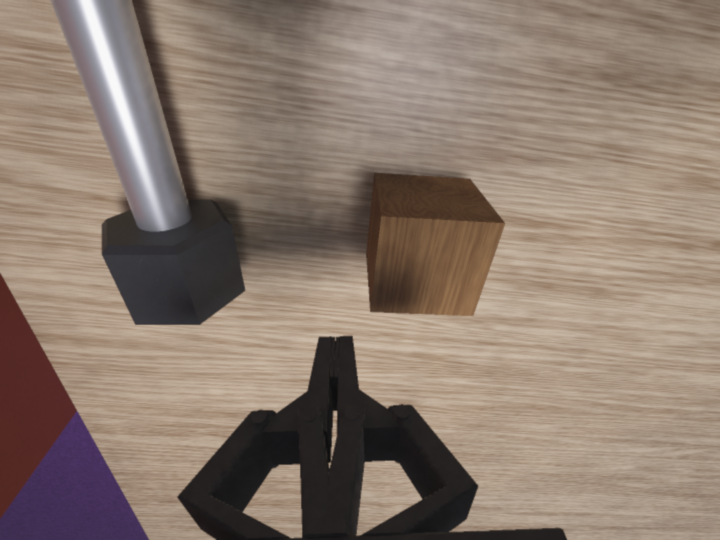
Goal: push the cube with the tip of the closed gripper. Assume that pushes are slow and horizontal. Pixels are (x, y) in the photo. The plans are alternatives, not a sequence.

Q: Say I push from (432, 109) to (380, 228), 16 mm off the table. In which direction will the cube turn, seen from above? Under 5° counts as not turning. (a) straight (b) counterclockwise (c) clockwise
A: b

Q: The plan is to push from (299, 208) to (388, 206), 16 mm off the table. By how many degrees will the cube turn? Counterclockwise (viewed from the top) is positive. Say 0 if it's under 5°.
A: -21

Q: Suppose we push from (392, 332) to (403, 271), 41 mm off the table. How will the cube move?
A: It slides, and turns clockwise by about 10° (seen from above).

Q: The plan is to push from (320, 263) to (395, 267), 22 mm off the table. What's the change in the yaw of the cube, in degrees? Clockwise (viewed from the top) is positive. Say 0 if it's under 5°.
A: -32

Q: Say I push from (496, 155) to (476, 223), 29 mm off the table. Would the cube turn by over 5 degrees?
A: Yes.
